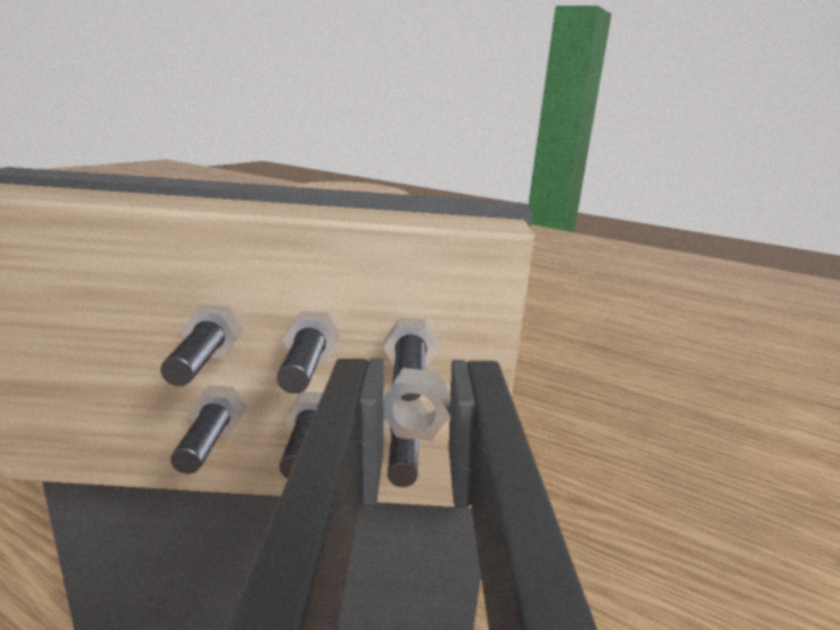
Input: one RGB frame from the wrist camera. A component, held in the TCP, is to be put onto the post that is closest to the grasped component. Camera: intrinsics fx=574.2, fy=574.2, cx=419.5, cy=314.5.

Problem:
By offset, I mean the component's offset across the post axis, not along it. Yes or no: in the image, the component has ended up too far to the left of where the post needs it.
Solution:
No

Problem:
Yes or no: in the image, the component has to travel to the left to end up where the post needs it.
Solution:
Yes

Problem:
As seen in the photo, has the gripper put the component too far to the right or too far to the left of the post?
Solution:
It has put it too far to the right.

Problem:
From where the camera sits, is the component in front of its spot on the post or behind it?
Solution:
in front

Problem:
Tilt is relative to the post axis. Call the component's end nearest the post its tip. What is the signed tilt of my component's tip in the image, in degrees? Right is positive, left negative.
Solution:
10.5°
